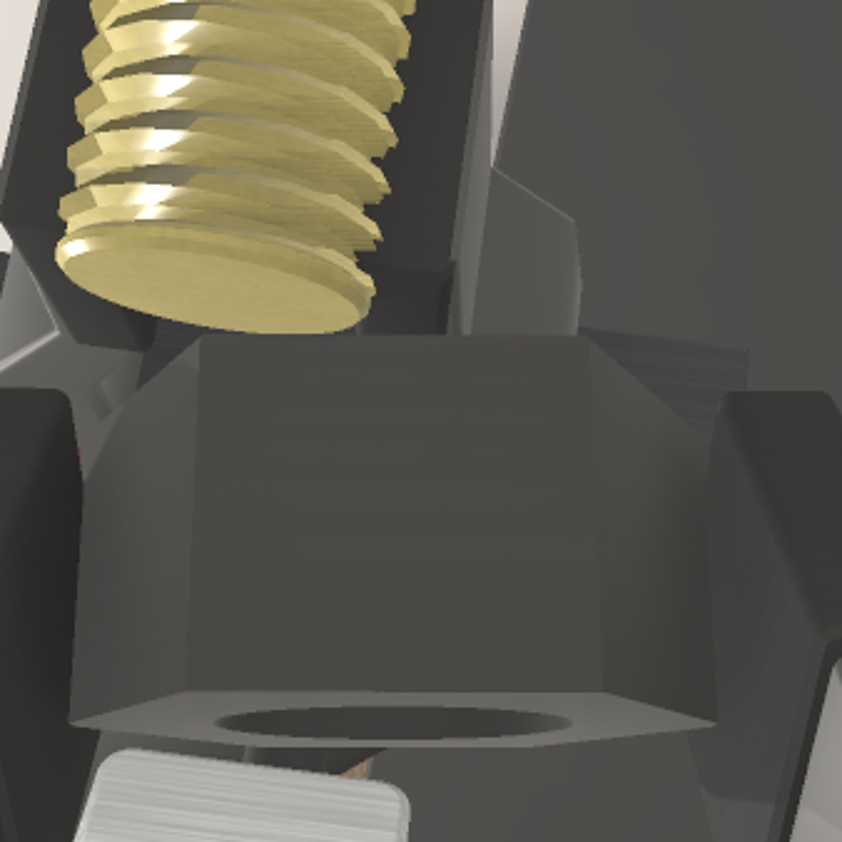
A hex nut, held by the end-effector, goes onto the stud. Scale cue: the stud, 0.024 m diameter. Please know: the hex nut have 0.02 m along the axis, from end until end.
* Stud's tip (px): x=213, y=295
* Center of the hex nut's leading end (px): x=395, y=435
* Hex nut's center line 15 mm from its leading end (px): x=394, y=645
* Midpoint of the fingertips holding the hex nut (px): x=394, y=548
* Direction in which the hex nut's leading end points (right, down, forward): [0.00, -0.97, 0.26]
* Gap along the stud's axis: 0.0090 m
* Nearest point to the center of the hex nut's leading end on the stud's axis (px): x=195, y=414
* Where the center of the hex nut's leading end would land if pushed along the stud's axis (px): x=411, y=313
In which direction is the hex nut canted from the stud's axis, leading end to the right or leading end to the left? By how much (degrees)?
6 degrees left
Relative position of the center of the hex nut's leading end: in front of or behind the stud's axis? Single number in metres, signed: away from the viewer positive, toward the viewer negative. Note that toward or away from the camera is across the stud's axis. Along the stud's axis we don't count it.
-0.0039
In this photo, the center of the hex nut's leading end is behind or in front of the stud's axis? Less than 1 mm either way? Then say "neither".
In front
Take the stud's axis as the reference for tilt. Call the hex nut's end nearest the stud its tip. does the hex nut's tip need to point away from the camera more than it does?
no
